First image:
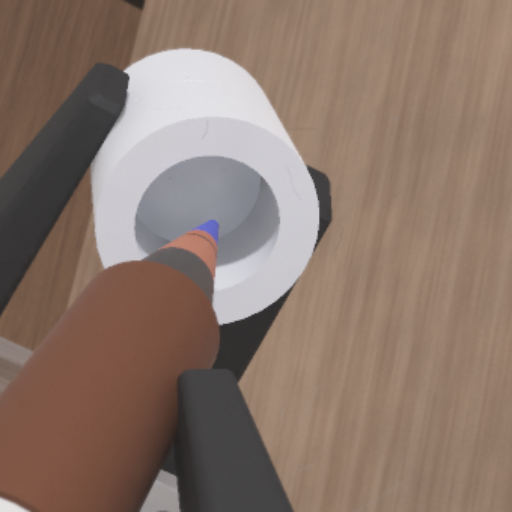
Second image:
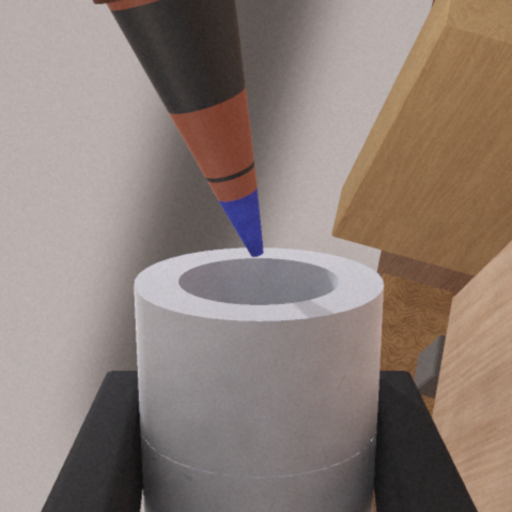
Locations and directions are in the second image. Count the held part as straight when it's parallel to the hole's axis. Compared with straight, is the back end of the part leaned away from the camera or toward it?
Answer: Toward the camera
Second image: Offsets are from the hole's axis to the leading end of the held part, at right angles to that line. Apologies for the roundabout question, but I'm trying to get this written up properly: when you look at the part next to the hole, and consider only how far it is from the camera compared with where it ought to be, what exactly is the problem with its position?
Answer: It's too far from the camera
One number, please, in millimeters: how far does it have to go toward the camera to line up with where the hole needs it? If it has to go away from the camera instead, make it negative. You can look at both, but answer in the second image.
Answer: +1.3 mm
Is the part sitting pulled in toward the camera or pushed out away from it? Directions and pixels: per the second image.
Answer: Pushed out away from the camera, 1.3 mm.
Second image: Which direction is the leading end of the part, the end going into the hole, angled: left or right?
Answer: right
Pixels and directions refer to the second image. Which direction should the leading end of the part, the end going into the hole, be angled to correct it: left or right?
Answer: left
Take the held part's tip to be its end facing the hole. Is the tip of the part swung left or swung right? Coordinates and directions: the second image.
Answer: It's swung right.
